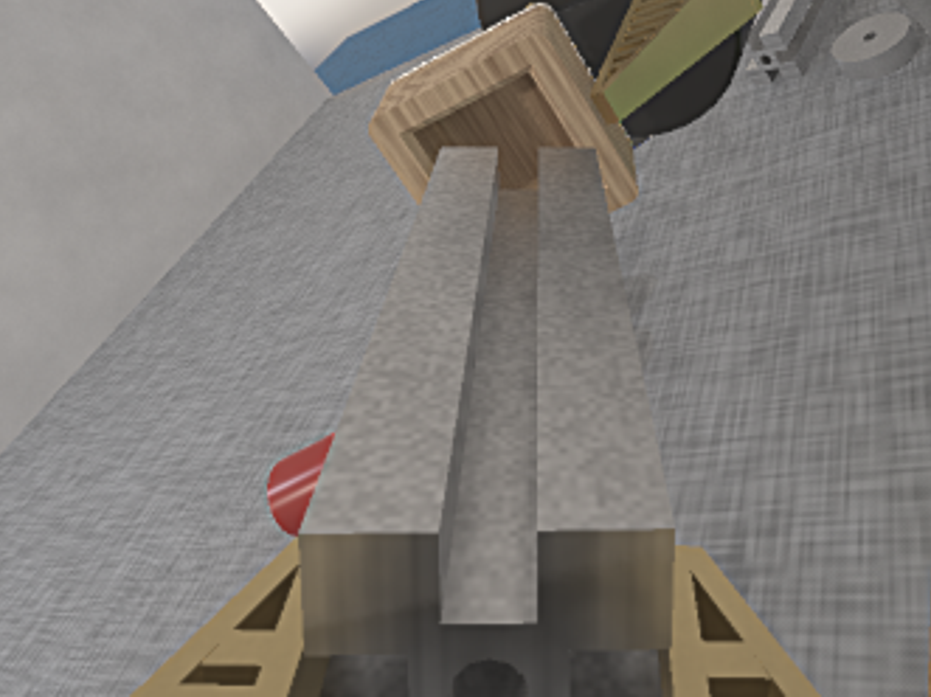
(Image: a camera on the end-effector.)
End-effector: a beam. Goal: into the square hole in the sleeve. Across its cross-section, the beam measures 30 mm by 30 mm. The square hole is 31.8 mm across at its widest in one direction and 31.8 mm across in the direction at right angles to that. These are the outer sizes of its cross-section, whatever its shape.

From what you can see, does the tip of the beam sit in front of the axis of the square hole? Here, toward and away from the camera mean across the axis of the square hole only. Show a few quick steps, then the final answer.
Tip at (518, 221), square hole at (504, 161)
Gap along the axis ≈ 31.1 mm
Pushed straight in, it lands at (527, 148)
Its miss has a component of 16.1 px toward the viewer
Scale that way ≈ 3.84 px/mm
Offset = 16.1 / 3.84 = 4.2 mm
Final answer: Yes
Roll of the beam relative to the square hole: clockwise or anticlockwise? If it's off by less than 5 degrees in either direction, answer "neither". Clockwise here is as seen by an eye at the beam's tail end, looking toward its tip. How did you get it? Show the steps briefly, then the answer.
Across its tip, its midline runs from (442, 221) to (594, 220)
Matched to the square hole, that would run from (453, 257) to (584, 184)
So it's rolled about 30° clockwise
Final answer: Clockwise
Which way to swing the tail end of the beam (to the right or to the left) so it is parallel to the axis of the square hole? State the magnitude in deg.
Left, 1 degree
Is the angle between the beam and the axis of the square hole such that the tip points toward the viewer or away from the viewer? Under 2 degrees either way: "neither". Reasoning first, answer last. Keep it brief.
Tip at (518, 221)
50 mm back along its center line: (509, 362)
If it were straight, that would be at (495, 414)
The difference has a component of 49.0 px toward the viewer
At about 5.76 px/mm, that's 49.0 / 5.76 = 8.5 mm
Its tail end leans asin(8.5 / 50) = 10° that way, so its tip points away from the viewer
Final answer: Away
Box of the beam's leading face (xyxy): [441, 147, 595, 292]
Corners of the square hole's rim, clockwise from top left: (410, 137), (529, 75), (596, 184), (481, 240)
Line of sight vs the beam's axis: 23 degrees
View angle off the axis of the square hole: 29 degrees
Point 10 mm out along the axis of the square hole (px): (500, 182)
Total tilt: 10 degrees
